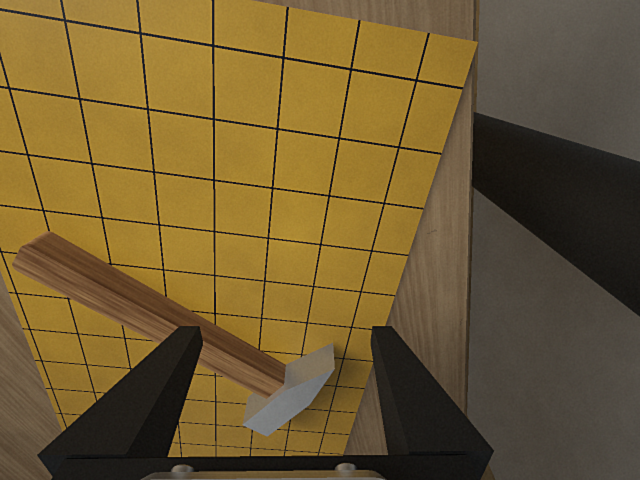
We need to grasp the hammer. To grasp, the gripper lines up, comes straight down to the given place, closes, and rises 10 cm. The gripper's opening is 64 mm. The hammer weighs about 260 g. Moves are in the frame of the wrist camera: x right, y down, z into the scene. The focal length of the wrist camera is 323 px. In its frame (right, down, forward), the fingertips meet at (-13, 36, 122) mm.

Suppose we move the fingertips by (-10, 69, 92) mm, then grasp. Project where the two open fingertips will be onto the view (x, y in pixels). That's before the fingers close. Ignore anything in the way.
(237, 397) and (333, 396)

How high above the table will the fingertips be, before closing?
18 mm

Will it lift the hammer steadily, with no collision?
Yes.
